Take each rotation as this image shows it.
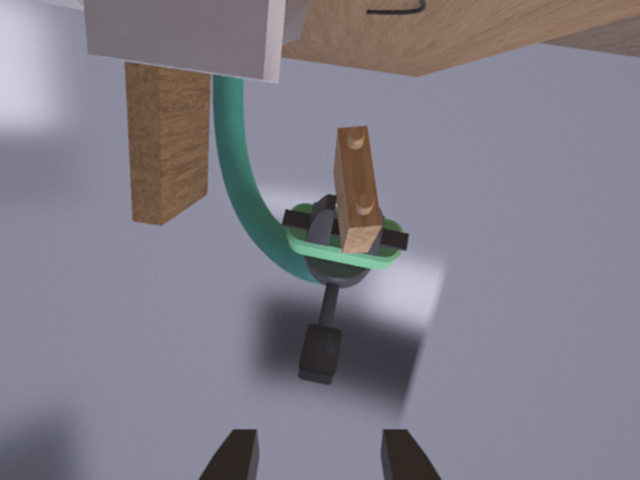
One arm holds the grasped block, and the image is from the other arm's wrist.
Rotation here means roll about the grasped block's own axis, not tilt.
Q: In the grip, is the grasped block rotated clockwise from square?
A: No
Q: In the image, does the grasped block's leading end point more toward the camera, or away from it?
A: Toward
